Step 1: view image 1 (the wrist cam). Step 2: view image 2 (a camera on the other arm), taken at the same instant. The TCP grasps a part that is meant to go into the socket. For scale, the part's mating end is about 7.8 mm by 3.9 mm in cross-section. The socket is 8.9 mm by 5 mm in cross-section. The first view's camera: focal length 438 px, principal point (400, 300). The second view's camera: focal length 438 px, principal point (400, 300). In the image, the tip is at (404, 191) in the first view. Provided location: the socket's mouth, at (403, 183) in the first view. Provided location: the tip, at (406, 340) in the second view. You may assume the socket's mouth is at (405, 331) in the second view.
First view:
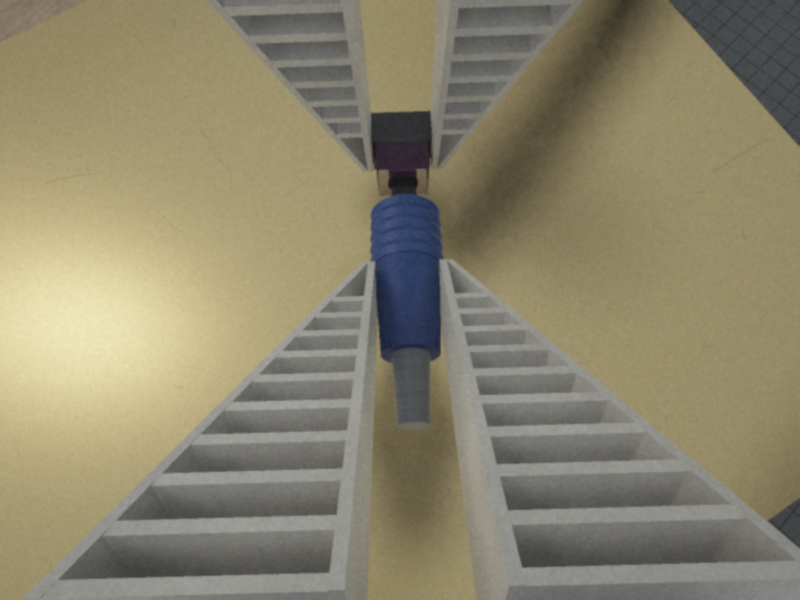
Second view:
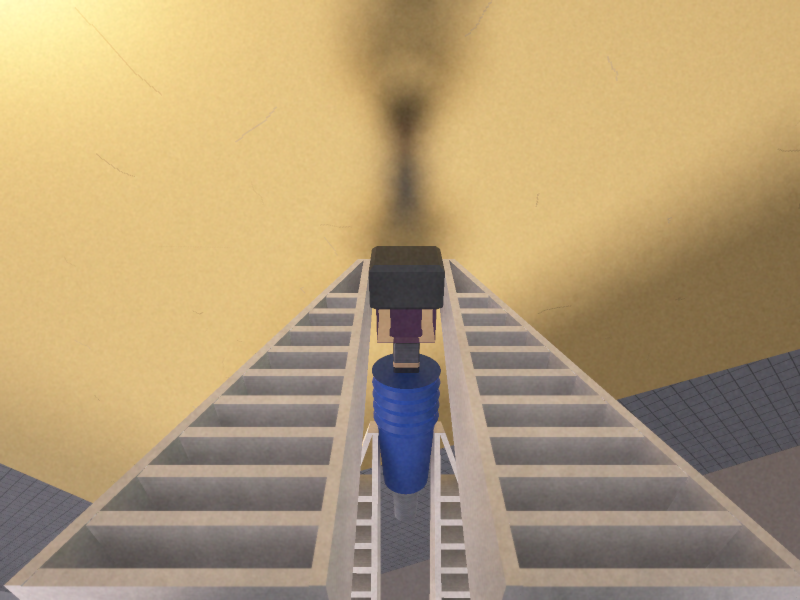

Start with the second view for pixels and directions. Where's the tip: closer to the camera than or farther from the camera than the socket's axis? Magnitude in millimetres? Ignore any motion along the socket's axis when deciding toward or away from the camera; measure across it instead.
farther, 0.1 mm
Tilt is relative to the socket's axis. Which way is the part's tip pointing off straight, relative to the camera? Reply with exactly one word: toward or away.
away
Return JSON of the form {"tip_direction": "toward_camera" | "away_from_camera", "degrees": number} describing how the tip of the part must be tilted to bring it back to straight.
{"tip_direction": "toward_camera", "degrees": 4}
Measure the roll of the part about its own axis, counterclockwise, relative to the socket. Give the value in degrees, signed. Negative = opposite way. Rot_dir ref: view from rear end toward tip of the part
0
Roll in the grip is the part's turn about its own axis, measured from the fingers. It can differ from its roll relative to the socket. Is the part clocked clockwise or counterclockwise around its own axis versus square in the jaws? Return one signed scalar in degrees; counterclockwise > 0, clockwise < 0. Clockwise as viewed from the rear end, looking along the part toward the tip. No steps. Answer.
0
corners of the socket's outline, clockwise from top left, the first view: (388, 178), (417, 177), (417, 188), (389, 189)
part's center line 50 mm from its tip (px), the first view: (410, 338)
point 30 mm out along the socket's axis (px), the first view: (406, 267)
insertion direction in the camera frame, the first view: [-0.03, -0.91, 0.42]
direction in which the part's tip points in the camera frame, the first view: [-0.03, -0.87, 0.48]
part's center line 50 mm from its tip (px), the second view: (405, 467)
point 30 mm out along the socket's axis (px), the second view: (405, 409)
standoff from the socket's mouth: 3.0 mm
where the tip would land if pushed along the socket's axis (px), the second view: (406, 331)
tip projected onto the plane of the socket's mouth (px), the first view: (403, 183)
